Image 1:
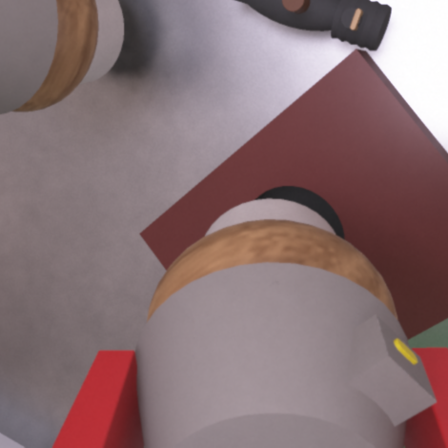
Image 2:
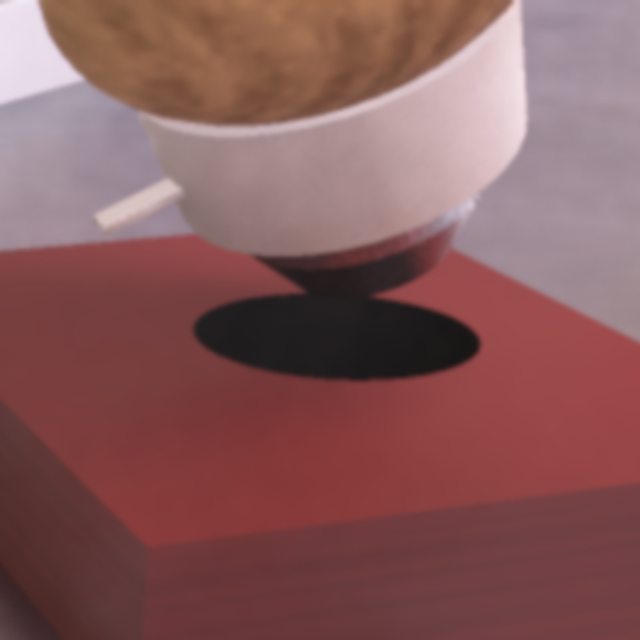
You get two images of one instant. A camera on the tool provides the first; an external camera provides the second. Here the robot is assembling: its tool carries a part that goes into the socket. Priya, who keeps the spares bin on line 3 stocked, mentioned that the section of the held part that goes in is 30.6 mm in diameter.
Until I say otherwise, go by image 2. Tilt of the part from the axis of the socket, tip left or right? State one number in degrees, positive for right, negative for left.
16

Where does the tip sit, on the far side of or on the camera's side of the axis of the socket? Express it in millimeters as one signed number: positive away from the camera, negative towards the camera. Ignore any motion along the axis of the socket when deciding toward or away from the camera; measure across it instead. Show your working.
Image 2: tip at (370, 251), socket at (335, 334)
Image 1: tip at (270, 238), socket at (291, 237)
Let g be the gap along the axis, d the offset away from image 2's camera, and s the offset to the right in image 2
s ≈ 3.3 mm
In image 2 it looks 10.2 mm out along the axis: 0.95 g + 0.3 d = 10.2
In image 1 it looks -4.8 mm across the axis (right is positive): -0.64 d - 0.77 s = -4.8
Solving: g = 9.6 mm, d = 3.5 mm
Answer: 3.5

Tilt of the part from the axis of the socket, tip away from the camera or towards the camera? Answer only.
Away

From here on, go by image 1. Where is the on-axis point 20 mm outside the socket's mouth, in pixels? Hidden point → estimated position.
(272, 259)

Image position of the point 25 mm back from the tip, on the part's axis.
(271, 287)

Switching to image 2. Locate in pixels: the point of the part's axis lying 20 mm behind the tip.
(335, 105)

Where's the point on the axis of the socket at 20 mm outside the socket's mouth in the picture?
(349, 171)

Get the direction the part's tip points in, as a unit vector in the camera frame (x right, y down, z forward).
[0.33, 0.73, 0.60]

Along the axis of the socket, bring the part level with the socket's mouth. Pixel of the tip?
(363, 327)

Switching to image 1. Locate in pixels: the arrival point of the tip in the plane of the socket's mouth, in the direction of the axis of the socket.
(279, 228)

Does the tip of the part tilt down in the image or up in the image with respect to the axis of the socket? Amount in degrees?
12 deg up

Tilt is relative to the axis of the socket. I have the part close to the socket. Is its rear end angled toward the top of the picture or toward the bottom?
Bottom
